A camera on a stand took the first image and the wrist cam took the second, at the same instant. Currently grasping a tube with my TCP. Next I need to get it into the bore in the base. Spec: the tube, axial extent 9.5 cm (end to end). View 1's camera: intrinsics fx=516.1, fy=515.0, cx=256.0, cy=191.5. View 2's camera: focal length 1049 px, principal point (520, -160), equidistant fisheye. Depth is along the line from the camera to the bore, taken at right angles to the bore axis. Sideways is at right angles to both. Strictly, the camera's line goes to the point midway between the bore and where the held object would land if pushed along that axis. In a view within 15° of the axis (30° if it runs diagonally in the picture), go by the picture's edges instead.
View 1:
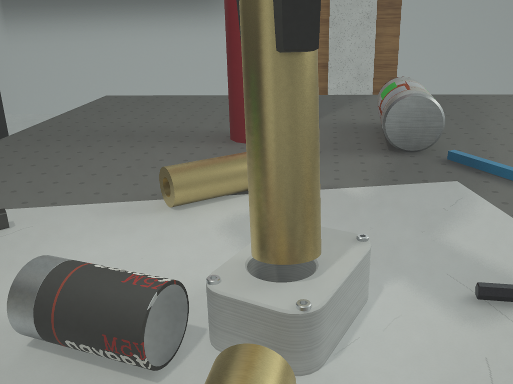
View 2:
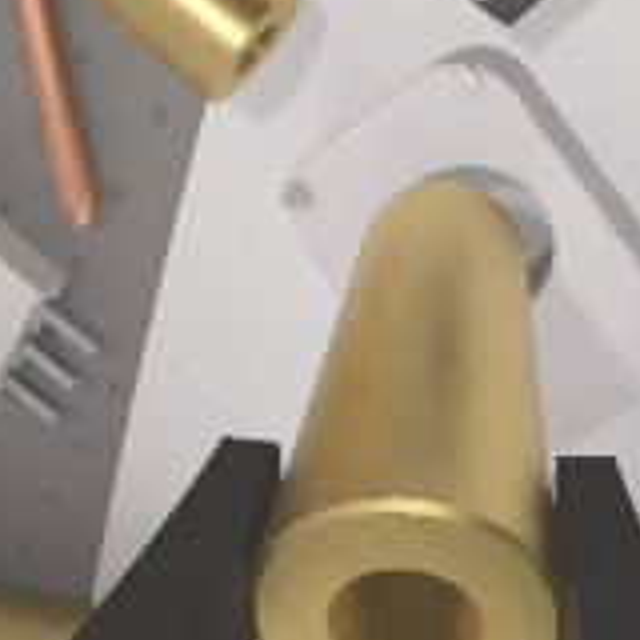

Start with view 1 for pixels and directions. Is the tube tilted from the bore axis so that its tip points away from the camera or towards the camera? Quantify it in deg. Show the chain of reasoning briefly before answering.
If it were straight, the tube would be seen about 63° from end-on
It's seen about 71° from end-on
Its back end leans 71 - 63 = 8° away from the camera, so its tip points towards the camera
Answer: towards, 8°

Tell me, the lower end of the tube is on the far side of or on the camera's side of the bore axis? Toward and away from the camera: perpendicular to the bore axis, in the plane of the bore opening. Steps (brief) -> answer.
View 1: tip at (286, 252), bore at (281, 264)
View 2: tip at (443, 257), bore at (473, 245)
Let g be the gap along the axis, d the offset away from view 1's camera, and s the offset to the right in view 1
s ≈ 1.9 mm
In view 1 it looks 4.5 mm out along the axis: 0.88 g + 0.47 d = 4.5
In view 2 it looks -3.7 mm across the axis (right is positive): 1.0 d - 0.05 s = -3.7
Solving: g = 7.0 mm, d = -3.6 mm
Answer: camera's side
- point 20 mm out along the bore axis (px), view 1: (281, 218)
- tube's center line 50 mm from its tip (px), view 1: (282, 125)
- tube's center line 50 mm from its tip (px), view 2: (428, 394)
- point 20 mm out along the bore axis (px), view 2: (455, 283)
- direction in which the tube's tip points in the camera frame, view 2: [-0.03, 0.04, 1.00]
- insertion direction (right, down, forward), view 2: [0.10, 0.07, 0.99]
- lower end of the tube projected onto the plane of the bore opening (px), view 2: (449, 244)
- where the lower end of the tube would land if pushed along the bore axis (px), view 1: (286, 268)
